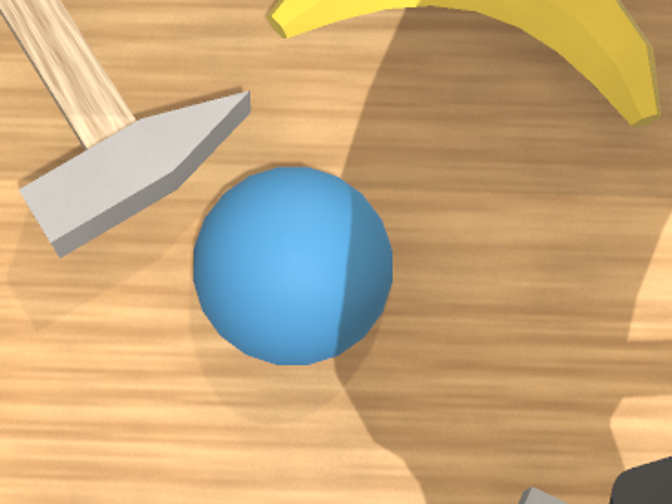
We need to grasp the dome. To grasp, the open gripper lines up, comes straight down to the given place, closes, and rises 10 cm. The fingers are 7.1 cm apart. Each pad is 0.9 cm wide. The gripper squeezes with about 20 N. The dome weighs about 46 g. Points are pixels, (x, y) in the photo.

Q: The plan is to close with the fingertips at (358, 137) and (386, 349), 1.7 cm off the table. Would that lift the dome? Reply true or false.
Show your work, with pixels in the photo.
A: Way in: clear.
The fingers overlap it by 0.9 cm from their tips.
They meet a corner or a slope.
That's too steep for friction to hold.
Answer: false
